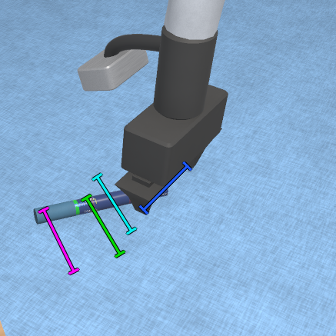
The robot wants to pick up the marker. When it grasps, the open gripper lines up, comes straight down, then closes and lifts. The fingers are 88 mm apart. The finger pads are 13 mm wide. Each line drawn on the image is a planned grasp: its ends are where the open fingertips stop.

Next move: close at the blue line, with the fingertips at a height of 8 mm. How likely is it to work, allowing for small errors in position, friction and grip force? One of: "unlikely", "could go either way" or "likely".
unlikely
